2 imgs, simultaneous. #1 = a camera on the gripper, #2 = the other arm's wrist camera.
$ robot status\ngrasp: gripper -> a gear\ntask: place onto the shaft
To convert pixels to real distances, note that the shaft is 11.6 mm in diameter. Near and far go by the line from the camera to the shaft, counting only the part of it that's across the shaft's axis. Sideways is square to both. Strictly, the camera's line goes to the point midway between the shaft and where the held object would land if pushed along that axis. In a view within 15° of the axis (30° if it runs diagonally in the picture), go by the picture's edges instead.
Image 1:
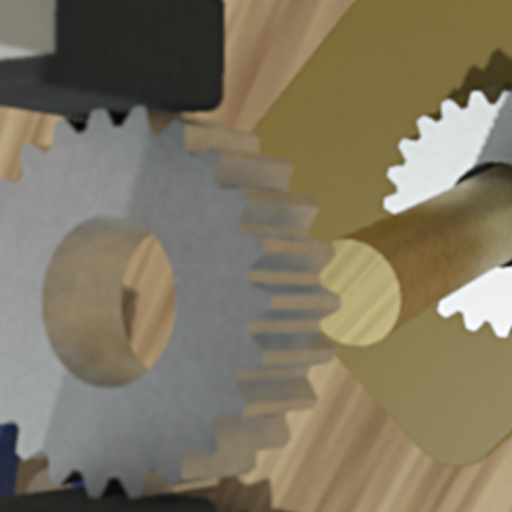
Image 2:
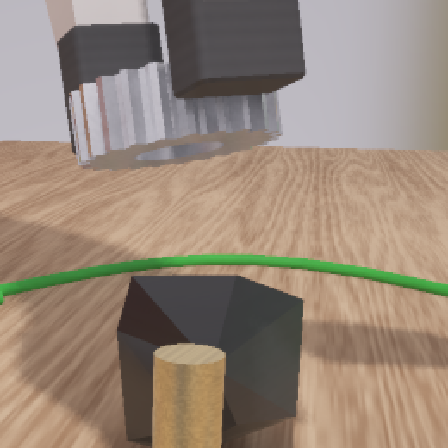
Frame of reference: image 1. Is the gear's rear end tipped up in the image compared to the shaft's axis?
yes
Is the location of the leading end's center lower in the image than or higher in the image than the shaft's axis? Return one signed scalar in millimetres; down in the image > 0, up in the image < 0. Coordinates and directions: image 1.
-6.3
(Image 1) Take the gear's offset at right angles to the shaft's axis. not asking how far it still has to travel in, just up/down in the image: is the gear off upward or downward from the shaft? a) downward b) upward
b
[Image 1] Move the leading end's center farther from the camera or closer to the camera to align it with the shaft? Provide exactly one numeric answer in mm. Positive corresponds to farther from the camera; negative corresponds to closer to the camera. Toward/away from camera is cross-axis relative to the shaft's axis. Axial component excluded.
3.2
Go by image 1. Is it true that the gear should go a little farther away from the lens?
Yes
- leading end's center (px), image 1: [183, 302]
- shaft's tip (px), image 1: [350, 292]
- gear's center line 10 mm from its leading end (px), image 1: [109, 301]
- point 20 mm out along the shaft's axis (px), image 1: [254, 344]
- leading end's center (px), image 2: [179, 151]
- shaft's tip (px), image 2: [189, 353]
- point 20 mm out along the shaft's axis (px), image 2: [193, 230]
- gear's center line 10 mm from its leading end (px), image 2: [171, 86]
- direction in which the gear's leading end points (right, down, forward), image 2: [0.14, 0.98, 0.15]
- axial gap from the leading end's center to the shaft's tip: 31.2 mm
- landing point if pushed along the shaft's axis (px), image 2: [173, 342]
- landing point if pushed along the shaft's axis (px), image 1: [348, 228]
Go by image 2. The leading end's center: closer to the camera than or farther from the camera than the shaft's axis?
farther
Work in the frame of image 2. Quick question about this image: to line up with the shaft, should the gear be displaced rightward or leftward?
It should be displaced rightward.
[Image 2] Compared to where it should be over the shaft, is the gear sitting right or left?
left
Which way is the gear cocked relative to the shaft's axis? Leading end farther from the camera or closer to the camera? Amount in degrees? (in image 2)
closer, 12°
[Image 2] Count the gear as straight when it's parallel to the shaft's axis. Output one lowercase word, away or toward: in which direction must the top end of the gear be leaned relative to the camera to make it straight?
toward
